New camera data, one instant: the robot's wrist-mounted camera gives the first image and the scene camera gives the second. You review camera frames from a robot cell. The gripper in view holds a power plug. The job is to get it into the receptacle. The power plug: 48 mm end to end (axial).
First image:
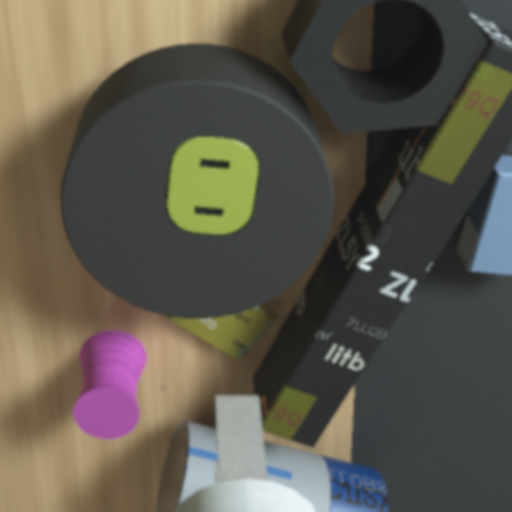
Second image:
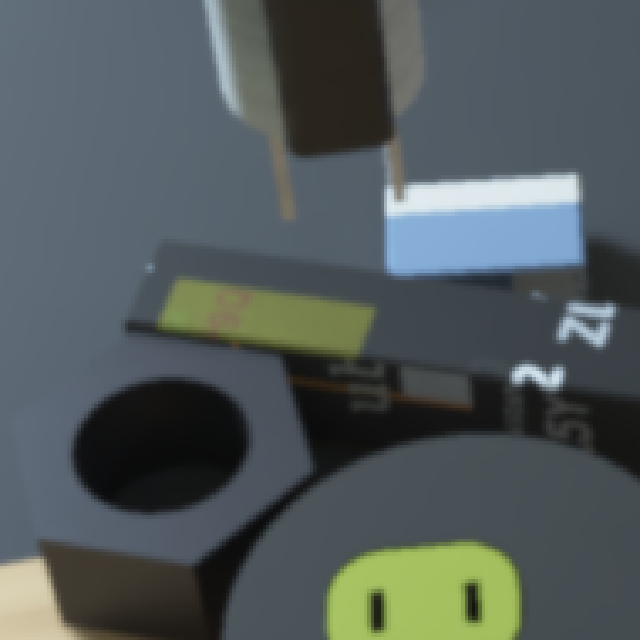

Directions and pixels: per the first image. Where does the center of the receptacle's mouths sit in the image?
(211, 187)
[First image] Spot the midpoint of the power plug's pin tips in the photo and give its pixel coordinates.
(236, 431)
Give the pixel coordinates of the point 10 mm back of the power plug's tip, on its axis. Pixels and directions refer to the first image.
(239, 484)
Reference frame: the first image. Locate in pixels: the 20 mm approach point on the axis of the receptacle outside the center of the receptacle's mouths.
(214, 233)
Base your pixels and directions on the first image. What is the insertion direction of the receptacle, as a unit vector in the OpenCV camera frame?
[0.00, -0.40, 0.92]
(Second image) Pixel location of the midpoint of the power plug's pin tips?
(342, 193)
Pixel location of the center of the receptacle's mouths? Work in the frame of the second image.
(425, 606)
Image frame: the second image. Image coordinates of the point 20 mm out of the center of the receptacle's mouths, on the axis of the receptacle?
(412, 515)
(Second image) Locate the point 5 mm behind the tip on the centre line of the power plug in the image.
(337, 163)
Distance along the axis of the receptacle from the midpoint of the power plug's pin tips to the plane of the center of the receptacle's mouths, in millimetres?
79.3 mm
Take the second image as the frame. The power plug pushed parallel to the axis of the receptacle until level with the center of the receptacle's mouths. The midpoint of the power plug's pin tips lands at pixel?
(403, 601)
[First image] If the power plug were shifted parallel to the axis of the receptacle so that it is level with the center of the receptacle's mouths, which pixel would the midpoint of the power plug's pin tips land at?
(218, 177)
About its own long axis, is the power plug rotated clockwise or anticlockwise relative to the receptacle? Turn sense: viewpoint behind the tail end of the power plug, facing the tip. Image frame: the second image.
anticlockwise
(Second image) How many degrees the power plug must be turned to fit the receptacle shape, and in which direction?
6° clockwise
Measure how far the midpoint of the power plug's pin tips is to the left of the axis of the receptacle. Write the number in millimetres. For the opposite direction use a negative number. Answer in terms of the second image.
2.8
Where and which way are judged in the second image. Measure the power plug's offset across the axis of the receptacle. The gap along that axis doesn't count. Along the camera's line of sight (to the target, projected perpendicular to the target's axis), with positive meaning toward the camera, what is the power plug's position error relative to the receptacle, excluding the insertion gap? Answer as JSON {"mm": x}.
{"mm": -1.5}
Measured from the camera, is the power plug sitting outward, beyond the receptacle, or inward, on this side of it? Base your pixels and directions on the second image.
Outward
